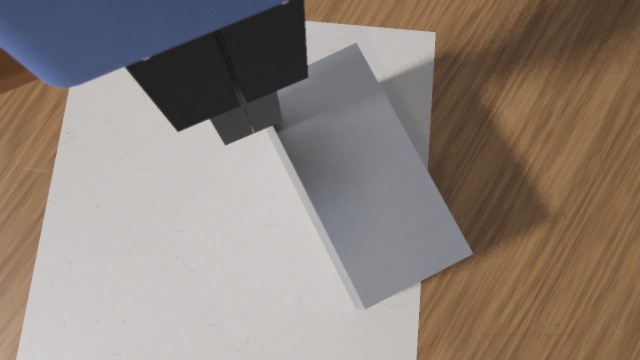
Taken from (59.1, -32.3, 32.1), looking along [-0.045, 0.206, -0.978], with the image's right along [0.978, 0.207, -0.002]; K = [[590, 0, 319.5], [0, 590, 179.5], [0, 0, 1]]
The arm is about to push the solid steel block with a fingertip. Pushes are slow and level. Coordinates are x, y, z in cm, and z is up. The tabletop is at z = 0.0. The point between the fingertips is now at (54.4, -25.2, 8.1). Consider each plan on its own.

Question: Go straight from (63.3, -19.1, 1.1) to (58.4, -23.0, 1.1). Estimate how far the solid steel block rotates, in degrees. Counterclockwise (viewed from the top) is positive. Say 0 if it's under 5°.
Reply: 32

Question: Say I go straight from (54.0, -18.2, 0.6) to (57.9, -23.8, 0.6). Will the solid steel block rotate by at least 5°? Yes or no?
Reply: No

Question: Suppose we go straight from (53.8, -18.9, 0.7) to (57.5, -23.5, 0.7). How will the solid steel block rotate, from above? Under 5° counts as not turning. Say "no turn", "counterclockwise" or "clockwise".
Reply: no turn

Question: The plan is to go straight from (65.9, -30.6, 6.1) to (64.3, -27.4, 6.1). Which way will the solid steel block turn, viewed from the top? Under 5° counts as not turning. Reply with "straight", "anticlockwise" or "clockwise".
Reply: anticlockwise
